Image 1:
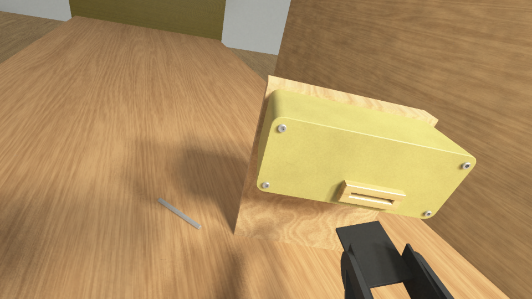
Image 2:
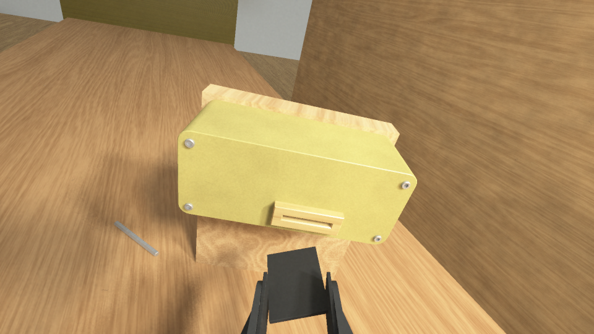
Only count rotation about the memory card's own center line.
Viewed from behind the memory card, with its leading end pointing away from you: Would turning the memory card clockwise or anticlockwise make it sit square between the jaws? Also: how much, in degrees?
clockwise, 7°
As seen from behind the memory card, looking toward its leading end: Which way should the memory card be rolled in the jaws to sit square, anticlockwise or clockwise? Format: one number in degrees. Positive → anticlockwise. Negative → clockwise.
-7
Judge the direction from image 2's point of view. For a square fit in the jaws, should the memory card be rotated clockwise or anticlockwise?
clockwise
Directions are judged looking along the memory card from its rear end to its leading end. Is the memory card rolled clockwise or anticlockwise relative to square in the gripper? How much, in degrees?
anticlockwise, 7°
